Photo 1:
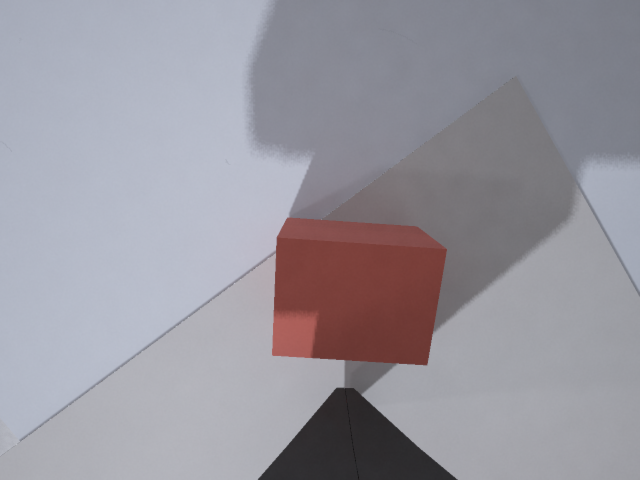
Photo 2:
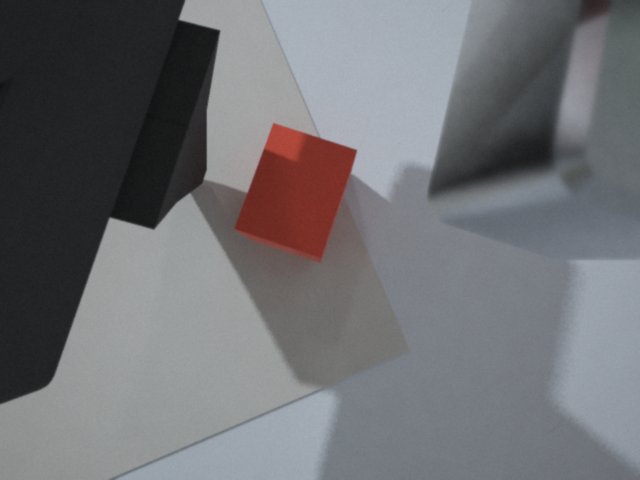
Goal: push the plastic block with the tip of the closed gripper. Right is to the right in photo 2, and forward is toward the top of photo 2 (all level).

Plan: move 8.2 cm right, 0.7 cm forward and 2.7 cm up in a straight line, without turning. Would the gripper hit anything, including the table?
Yes.
